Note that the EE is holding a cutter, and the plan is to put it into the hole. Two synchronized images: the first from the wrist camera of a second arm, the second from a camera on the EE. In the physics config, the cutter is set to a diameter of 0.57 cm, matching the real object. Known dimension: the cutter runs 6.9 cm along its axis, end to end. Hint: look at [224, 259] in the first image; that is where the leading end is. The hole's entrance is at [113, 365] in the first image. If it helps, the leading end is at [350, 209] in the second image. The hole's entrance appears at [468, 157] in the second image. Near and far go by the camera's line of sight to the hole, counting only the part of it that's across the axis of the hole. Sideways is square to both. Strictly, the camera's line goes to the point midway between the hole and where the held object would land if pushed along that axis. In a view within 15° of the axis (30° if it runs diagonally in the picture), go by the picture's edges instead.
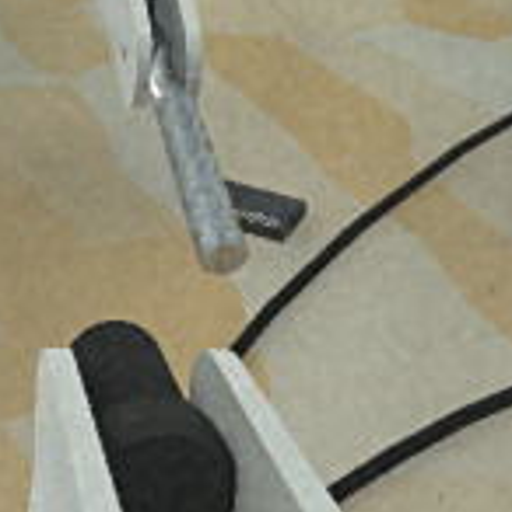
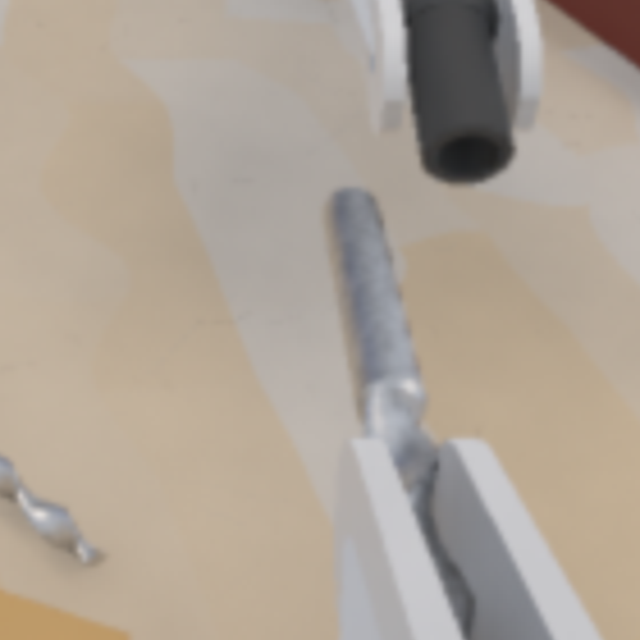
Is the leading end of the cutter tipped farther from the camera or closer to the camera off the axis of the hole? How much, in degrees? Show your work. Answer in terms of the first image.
Leading end at [224, 259]
50 mm back along its center line: [153, 36]
If it were straight, that would be at [139, 147]
The difference has a component of 97.5 px closer to the camera
At about 6.28 px/mm, that's 97.5 / 6.28 = 15.5 mm
Its rear end leans asin(15.5 / 50) = 18° that way, so its leading end points farther from the camera
Answer: Farther, 18°
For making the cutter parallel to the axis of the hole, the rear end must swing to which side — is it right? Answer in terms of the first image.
No
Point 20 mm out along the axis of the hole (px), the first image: [85, 291]
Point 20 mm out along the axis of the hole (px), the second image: [498, 313]
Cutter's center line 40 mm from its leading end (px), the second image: [409, 487]
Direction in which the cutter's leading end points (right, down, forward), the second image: [0.00, -0.43, 0.90]
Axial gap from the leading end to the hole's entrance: 12.5 mm
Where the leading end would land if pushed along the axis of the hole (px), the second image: [339, 114]
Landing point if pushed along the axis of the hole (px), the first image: [257, 302]
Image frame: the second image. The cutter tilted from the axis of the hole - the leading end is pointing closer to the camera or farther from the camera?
Farther
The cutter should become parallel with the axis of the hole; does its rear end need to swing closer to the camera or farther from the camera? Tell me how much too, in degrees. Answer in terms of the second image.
Farther, 21°
